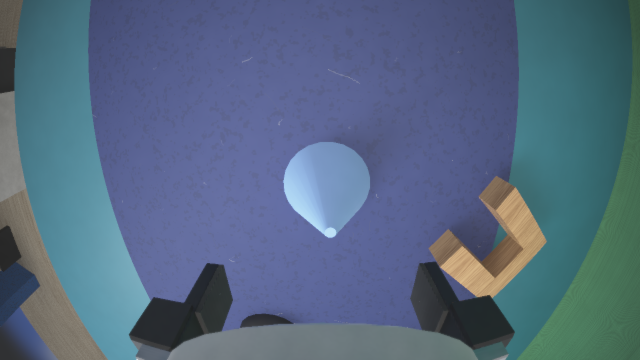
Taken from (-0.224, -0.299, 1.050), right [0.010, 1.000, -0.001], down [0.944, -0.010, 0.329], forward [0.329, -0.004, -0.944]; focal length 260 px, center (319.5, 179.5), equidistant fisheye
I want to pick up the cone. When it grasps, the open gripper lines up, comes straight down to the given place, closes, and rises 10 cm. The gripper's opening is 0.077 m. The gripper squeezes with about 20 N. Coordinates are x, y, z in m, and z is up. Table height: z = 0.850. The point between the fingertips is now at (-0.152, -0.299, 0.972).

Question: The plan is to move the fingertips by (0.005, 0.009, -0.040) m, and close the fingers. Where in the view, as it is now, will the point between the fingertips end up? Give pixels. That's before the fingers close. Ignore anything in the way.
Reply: (337, 242)

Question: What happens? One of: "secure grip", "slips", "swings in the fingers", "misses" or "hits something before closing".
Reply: misses
